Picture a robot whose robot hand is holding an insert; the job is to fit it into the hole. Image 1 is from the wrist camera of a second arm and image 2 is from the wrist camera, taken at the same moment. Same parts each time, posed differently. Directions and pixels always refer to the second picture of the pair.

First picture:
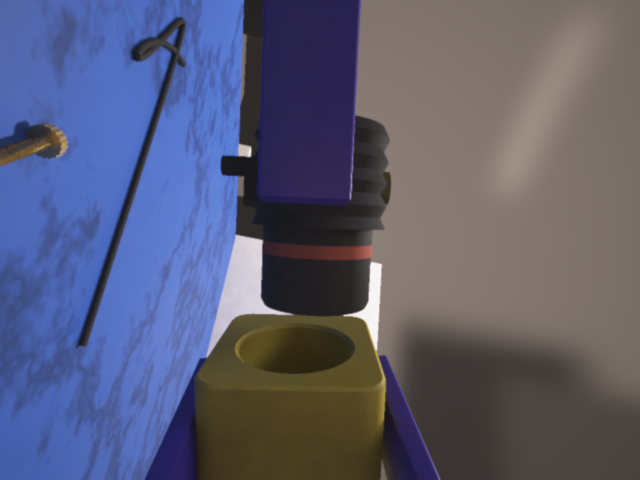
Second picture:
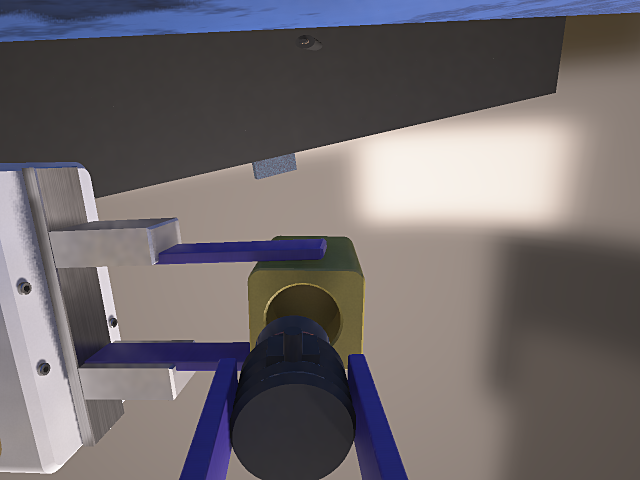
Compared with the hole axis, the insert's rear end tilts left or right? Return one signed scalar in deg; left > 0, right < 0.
-5
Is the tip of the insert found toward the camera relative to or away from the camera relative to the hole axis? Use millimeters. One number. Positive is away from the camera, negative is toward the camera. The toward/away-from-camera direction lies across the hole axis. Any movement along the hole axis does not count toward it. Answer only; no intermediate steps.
5
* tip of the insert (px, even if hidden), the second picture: [292, 348]
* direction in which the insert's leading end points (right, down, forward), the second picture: [-0.08, -0.24, 0.97]
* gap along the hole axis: 12 mm

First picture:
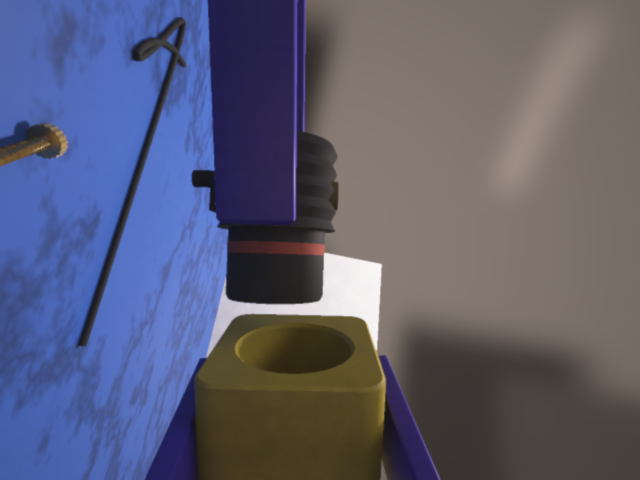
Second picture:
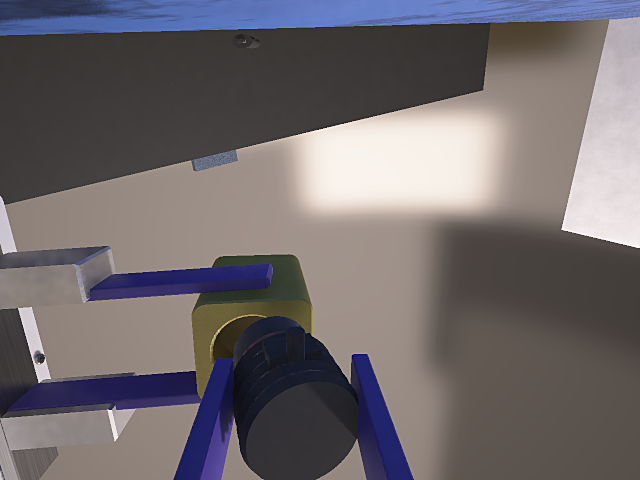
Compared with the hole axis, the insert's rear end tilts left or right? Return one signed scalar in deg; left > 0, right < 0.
-11
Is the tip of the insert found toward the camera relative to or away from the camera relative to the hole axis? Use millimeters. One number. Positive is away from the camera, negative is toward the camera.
-7
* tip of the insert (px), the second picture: [271, 349]
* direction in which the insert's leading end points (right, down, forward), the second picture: [-0.33, -0.24, 0.91]
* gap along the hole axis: 10 mm

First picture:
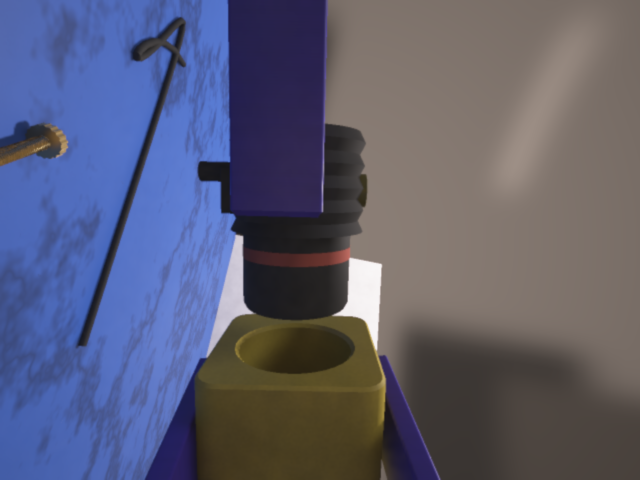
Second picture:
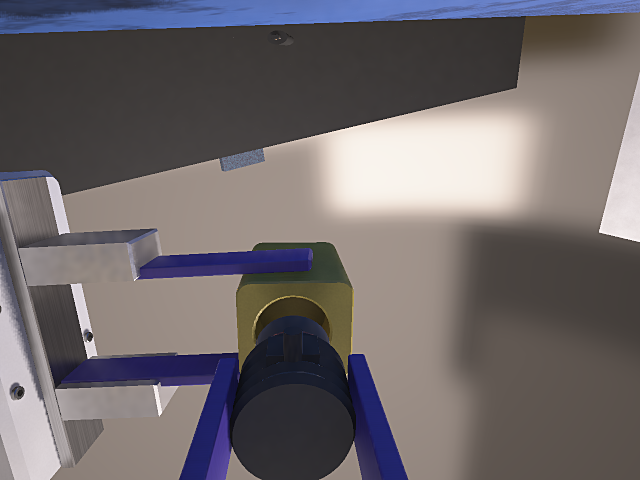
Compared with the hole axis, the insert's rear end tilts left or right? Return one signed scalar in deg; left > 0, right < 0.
0
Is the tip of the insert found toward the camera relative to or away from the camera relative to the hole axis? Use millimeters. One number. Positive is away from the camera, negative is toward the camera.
0
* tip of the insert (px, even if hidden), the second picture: [292, 348]
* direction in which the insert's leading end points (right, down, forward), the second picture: [-0.08, -0.24, 0.97]
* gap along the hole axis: 11 mm
